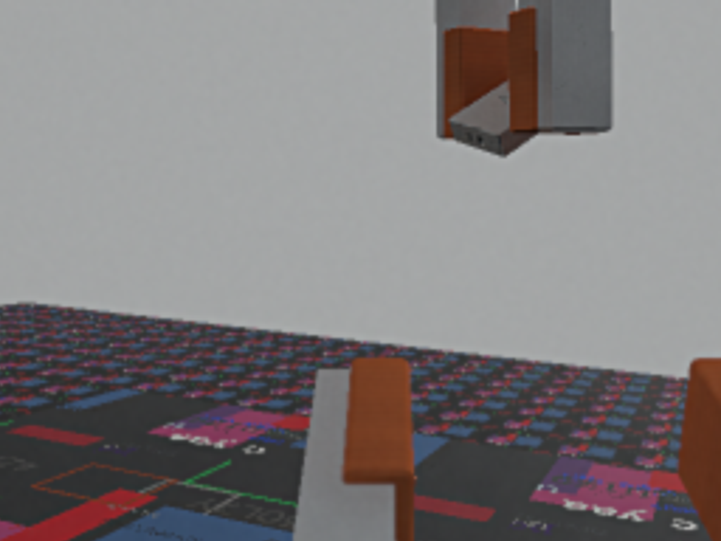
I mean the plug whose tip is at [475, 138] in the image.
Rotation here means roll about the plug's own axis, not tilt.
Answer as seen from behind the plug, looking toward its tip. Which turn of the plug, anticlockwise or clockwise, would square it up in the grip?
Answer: Clockwise
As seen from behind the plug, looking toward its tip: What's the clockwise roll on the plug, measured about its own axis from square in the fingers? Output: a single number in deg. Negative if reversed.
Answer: -18
